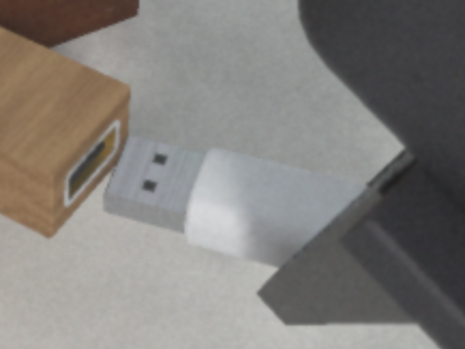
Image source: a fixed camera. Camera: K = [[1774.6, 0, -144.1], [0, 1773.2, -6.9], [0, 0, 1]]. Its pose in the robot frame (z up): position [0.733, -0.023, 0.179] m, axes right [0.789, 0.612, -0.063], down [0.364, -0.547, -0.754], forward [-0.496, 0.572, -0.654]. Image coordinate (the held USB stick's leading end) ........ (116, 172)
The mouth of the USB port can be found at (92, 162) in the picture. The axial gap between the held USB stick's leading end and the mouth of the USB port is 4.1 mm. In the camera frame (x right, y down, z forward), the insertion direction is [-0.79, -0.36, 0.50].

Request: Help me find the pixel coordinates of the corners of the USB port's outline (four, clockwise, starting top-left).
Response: (115, 124), (114, 149), (68, 201), (68, 176)
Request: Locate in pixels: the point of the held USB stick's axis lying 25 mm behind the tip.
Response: (287, 217)
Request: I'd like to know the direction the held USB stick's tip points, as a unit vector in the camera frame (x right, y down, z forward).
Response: [-0.91, -0.22, 0.34]
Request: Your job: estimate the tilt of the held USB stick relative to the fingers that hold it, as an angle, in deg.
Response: 66 degrees
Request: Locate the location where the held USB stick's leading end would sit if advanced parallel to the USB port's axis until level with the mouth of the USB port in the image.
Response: (92, 161)
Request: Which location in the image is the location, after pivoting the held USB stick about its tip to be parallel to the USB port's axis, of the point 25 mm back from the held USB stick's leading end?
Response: (271, 247)
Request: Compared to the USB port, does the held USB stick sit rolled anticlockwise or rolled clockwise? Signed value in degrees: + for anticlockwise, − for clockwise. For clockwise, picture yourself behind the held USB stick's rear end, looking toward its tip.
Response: 3
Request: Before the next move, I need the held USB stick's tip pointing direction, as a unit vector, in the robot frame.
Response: [-0.97, -0.25, 0.00]
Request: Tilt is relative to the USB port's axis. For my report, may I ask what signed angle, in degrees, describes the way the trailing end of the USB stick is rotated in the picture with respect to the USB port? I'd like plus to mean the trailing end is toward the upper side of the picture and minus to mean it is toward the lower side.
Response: +11°
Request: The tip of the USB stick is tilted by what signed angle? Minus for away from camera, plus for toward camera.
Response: +9°
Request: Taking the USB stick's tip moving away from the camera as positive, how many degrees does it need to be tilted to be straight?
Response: 9°
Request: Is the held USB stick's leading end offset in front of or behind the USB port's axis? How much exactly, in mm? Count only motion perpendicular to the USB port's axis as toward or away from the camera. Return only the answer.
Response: in front, 0.2 mm
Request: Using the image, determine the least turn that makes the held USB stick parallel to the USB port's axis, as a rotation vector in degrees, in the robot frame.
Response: [0, 0, -14]
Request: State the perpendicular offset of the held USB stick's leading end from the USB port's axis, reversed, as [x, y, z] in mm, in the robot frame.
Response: [0.0, 0.0, -0.3]
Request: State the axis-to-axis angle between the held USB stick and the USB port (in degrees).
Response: 14 degrees
